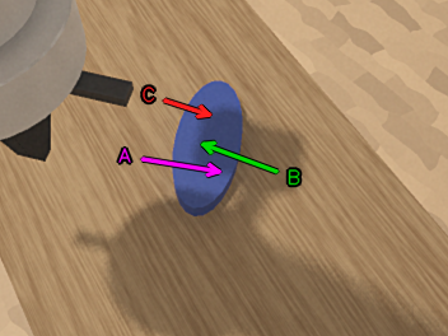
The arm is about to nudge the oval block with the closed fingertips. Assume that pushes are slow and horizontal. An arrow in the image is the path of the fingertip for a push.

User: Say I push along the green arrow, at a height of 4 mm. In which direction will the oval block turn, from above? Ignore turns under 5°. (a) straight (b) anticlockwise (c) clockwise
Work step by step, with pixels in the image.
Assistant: The push goes from [276, 171] to [203, 144].
In the image, it goes mostly left.
The center of mass is at [208, 145].
The push's line passes through the center of mass.
Pushing left, through the center of mass, slides it with almost no turn.
Answer: a
